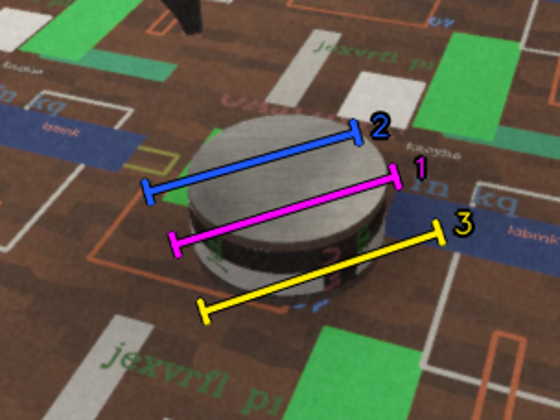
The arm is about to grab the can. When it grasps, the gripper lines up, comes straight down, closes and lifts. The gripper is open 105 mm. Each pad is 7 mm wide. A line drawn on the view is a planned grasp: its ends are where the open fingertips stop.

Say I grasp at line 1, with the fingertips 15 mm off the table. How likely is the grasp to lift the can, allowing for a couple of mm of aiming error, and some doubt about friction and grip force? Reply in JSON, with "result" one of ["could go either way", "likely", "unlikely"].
{"result": "likely"}
